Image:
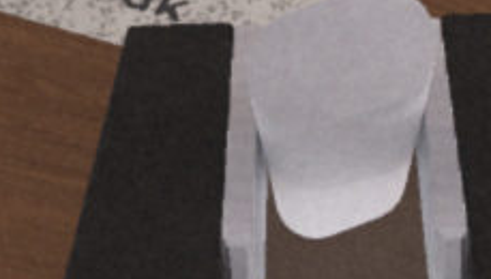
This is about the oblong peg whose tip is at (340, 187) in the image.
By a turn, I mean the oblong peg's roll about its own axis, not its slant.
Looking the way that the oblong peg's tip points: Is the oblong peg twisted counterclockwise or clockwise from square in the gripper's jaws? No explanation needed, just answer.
counterclockwise
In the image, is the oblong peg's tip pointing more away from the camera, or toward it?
away
